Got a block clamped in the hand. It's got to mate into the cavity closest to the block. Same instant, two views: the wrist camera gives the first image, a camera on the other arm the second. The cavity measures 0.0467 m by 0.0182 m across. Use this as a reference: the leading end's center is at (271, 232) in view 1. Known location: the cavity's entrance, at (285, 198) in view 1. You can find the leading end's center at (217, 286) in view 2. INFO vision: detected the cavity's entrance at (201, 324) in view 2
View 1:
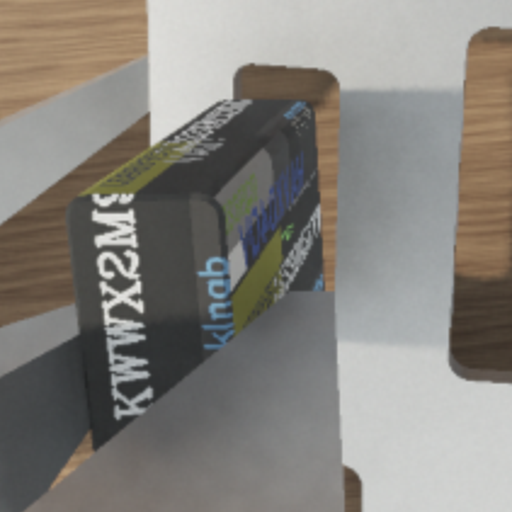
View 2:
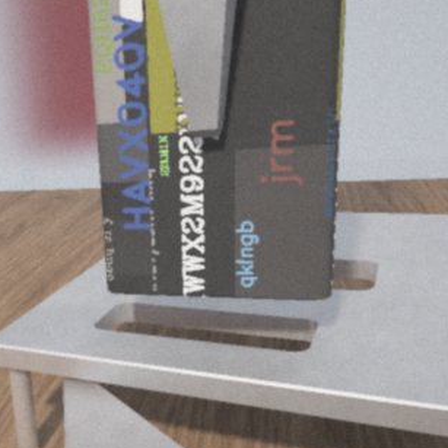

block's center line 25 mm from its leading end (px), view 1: (236, 282)
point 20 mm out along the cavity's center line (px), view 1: (255, 234)
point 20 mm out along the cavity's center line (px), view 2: (201, 236)
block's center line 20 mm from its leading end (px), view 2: (216, 192)
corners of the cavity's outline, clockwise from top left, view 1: (232, 62), (340, 70), (334, 324), (233, 317)
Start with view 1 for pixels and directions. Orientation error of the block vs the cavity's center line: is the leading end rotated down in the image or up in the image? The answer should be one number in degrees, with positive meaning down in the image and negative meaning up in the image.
1
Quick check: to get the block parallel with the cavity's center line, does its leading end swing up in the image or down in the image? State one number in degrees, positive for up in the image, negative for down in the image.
1
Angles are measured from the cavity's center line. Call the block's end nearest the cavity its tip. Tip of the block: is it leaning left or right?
Left.
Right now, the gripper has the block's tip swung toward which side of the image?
Left
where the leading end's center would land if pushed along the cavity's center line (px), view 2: (217, 326)
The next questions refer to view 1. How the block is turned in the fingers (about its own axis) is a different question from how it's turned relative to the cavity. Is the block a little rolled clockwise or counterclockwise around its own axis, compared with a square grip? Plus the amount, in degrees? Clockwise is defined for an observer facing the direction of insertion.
0°
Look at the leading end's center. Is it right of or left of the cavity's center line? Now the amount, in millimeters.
0.3 mm left
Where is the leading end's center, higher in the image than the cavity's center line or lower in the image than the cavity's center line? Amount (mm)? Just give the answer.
3.3 mm lower
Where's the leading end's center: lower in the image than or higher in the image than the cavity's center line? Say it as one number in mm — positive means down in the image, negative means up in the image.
3.3
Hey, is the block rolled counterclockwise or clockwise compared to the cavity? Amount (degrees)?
4° counterclockwise
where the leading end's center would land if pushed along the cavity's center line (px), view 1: (284, 216)
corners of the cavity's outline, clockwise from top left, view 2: (89, 328), (119, 301), (319, 320), (307, 353)
